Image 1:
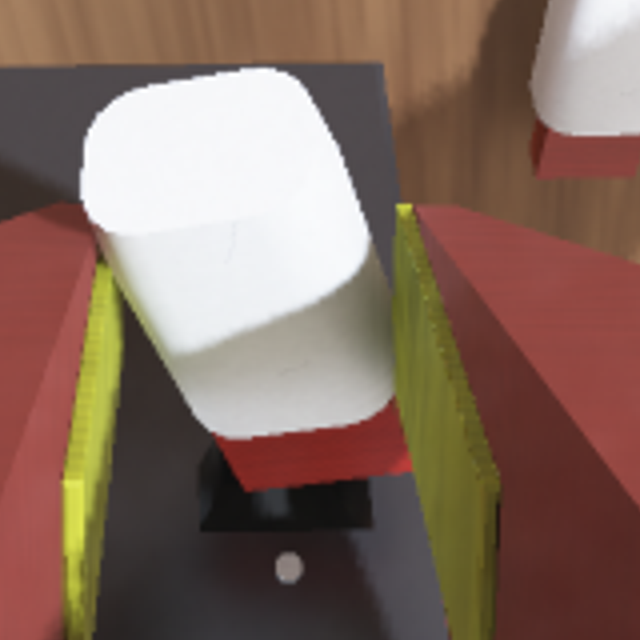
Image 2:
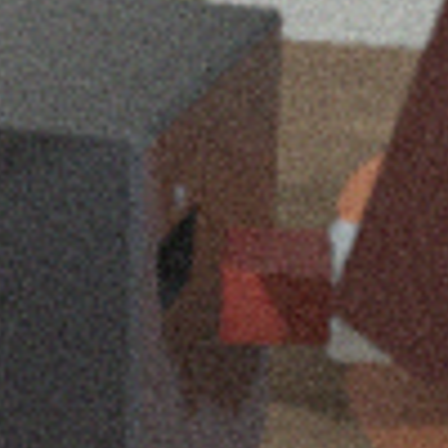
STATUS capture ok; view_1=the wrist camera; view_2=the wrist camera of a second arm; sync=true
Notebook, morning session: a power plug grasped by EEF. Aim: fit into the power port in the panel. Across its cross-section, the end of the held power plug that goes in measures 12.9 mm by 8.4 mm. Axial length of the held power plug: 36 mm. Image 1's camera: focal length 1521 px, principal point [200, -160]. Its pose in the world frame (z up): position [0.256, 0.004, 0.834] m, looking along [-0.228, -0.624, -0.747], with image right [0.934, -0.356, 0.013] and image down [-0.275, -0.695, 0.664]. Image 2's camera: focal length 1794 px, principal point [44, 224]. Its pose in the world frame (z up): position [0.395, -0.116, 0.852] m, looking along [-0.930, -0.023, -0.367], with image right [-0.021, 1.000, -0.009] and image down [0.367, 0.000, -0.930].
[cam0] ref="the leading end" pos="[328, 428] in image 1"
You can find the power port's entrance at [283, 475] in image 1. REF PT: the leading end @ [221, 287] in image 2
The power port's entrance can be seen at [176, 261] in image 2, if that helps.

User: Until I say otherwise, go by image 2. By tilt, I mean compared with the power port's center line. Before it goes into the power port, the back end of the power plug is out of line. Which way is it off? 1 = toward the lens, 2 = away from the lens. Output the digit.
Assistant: 2
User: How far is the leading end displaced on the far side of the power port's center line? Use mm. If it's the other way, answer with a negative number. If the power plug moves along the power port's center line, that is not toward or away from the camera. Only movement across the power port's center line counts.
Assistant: -3
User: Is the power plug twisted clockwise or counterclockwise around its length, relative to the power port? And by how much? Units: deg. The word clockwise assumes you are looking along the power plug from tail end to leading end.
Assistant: 1.2° clockwise
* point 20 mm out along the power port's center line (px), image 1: [293, 339]
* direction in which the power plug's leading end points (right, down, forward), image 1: [0.27, 0.71, 0.65]
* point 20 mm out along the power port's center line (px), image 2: [365, 288]
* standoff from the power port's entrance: 6 mm
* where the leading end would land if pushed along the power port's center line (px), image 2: [166, 279]
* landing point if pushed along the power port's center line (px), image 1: [324, 465]
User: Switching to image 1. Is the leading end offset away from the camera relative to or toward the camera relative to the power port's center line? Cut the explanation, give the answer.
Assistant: away
